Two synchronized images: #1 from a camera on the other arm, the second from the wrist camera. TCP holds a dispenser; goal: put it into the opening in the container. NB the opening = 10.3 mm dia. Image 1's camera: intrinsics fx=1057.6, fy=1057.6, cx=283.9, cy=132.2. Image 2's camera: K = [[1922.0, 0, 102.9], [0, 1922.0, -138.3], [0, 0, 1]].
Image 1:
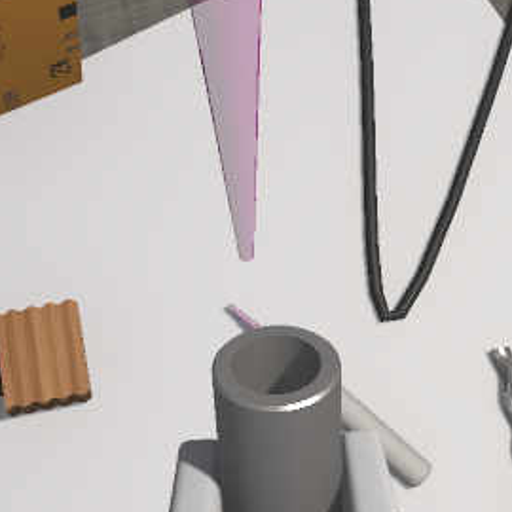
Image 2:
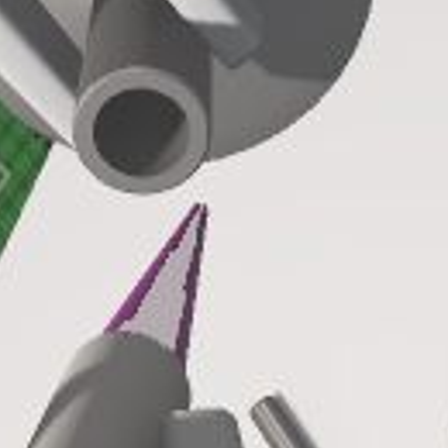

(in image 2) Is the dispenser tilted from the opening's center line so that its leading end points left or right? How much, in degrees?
7° right
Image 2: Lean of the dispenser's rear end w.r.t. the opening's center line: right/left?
left
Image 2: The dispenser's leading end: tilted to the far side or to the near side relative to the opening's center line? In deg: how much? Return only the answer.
9° to the far side
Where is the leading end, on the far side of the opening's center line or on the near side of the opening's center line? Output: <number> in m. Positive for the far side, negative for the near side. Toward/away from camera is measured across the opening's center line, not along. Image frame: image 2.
0.0033
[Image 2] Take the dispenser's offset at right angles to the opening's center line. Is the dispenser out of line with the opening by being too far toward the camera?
No
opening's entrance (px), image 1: (276, 363)
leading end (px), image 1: (246, 256)
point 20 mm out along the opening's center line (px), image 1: (269, 214)
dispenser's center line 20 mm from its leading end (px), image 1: (235, 120)
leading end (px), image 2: (200, 210)
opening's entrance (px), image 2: (141, 133)
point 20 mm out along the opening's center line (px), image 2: (133, 223)
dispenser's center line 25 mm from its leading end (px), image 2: (165, 297)
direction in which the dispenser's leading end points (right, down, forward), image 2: [0.17, -0.13, 0.98]
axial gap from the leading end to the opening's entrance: 0.0102 m
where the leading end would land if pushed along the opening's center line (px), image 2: (201, 165)
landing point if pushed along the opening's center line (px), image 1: (250, 327)
